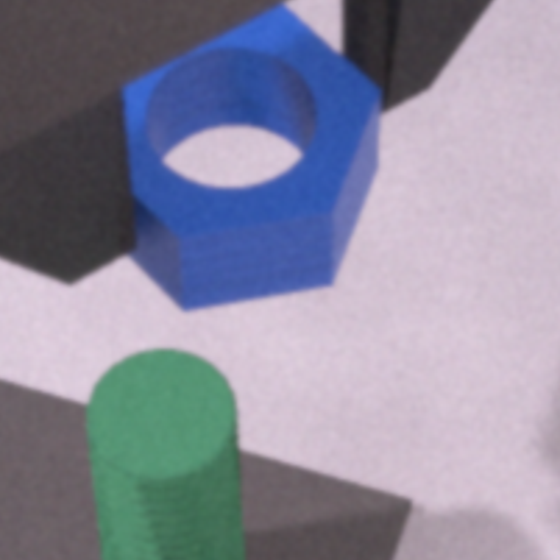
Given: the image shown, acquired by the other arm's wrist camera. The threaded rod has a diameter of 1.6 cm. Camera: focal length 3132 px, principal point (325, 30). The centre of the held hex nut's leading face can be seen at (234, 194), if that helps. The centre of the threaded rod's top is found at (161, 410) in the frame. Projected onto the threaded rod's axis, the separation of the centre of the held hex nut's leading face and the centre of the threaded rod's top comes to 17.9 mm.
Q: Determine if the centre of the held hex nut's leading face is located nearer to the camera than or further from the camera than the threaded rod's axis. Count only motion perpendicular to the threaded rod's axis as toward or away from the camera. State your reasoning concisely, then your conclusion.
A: Leading end at (234, 194), threaded rod at (161, 410)
Gap along the axis ≈ 17.9 mm
Pushed straight on, it lands at (237, 290)
Its miss has a component of 115.2 px further from the camera
Scale that way ≈ 8.3 px/mm
Offset = 115.2 / 8.3 = 13.9 mm
So: Further

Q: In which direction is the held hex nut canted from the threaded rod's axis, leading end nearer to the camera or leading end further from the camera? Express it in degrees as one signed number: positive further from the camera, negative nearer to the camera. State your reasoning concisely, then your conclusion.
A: If it were straight, the held hex nut would be seen about 34° from end-on
It's seen about 34° from end-on
Its rear end leans 34 - 34 = 0°
So: 0

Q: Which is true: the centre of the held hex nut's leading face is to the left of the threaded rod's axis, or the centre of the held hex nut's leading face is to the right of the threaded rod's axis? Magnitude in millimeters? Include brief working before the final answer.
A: Leading end at (234, 194), threaded rod at (161, 410)
Gap along the axis ≈ 17.9 mm
Pushed straight on, it lands at (237, 290)
Its miss has a component of 83.0 px to the right
Scale that way ≈ 9.69 px/mm
Offset = 83.0 / 9.69 = 8.6 mm
So: Right, 8.6 mm
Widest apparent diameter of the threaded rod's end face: 142 px
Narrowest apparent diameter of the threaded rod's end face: 123 px
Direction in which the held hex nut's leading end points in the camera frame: [0.00, 0.60, 0.80]
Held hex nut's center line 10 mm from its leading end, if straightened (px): (232, 136)
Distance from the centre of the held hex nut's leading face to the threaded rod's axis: 16.3 mm
